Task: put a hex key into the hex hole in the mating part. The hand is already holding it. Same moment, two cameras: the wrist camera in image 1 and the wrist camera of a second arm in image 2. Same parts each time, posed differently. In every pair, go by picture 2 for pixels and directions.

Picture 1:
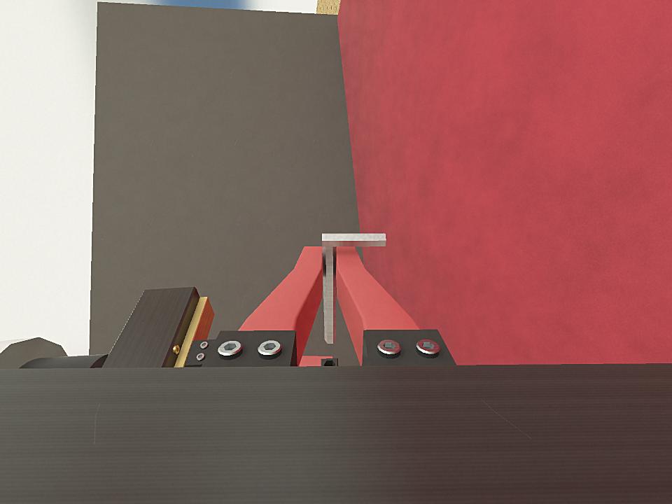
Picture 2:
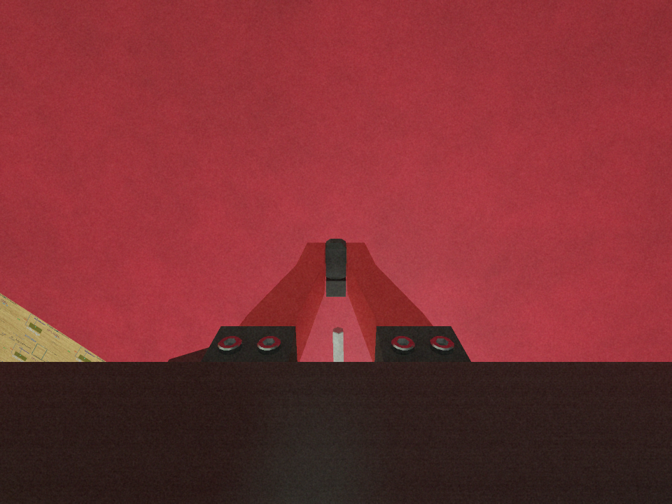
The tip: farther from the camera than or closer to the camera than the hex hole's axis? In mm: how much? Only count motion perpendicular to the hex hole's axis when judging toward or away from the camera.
1.0 mm farther
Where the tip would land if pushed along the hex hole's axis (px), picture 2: [338, 291]
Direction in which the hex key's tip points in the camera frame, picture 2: [-0.02, -0.92, -0.39]

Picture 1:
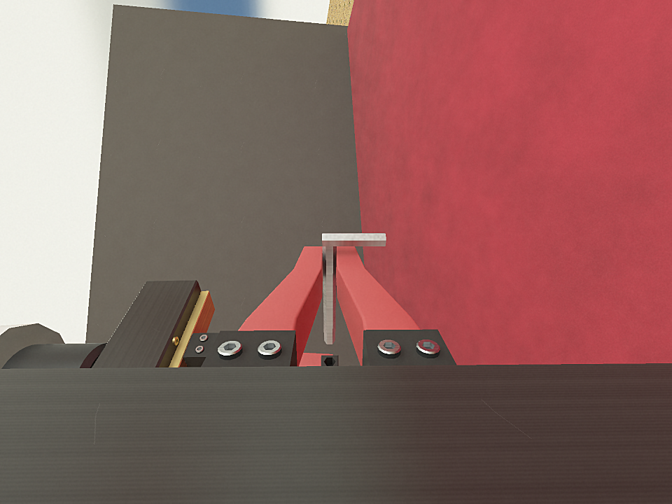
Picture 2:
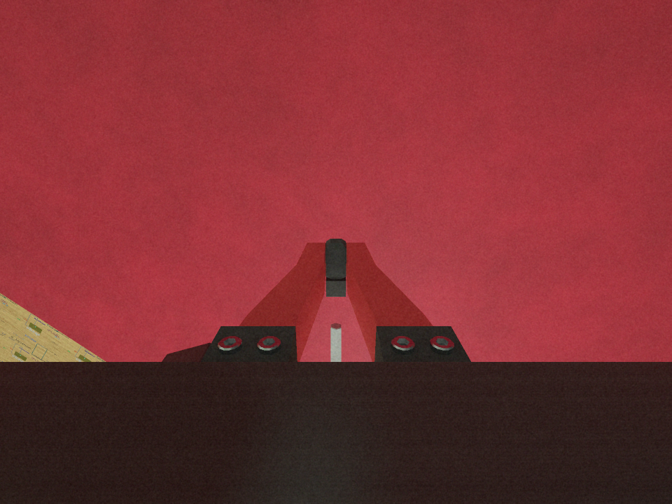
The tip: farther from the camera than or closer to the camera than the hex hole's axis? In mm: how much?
0.0 mm
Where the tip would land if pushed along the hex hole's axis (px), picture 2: [336, 292]
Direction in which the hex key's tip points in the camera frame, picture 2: [0.00, -0.93, -0.37]

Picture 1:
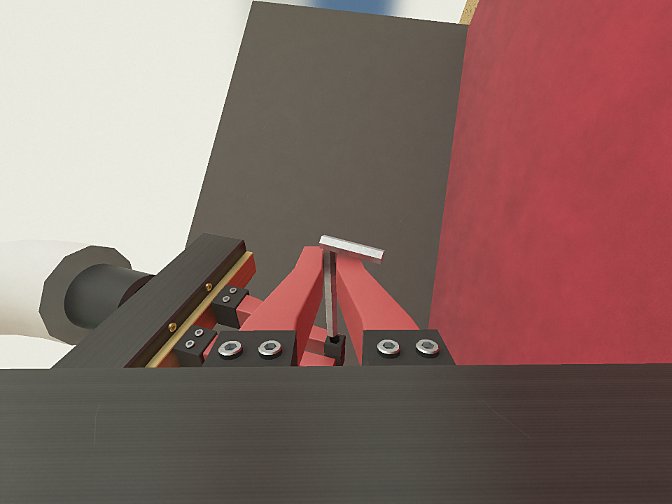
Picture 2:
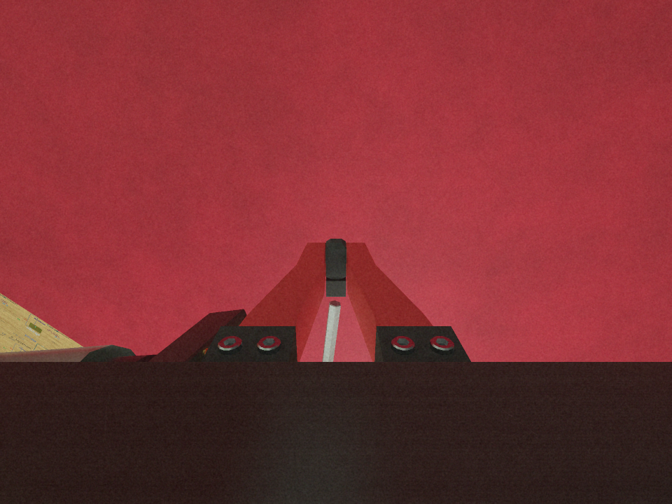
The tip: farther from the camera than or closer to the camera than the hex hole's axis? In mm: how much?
1.4 mm closer
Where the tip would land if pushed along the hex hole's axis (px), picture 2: [335, 293]
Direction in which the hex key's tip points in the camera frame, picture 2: [0.11, -0.92, -0.37]

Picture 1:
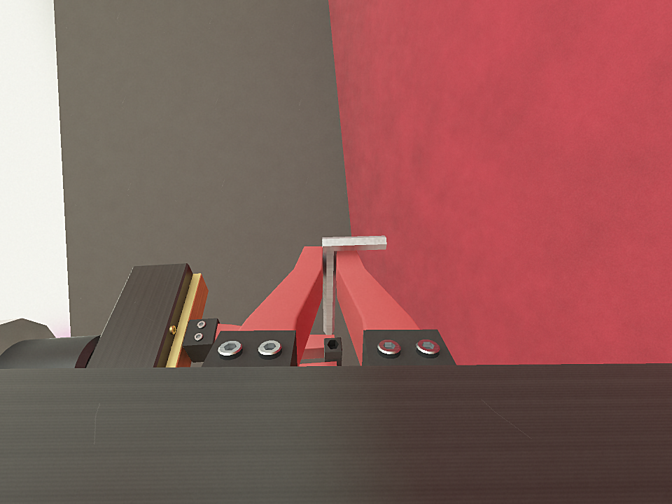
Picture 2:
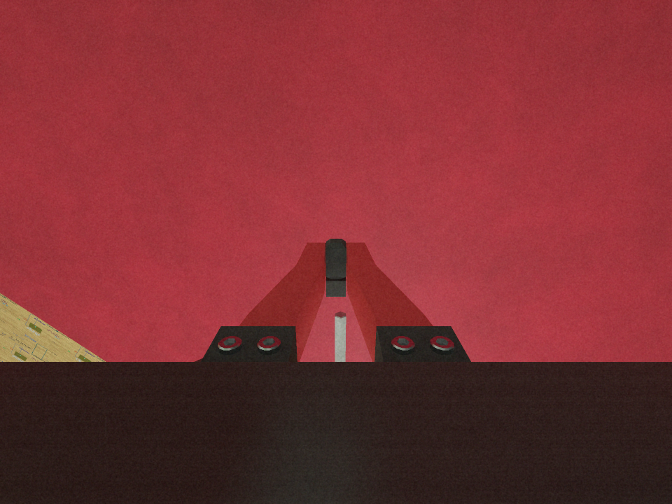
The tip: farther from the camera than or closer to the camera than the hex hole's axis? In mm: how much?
2.1 mm closer
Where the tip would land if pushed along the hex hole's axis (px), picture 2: [340, 294]
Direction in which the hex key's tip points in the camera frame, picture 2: [0.00, -0.93, -0.37]
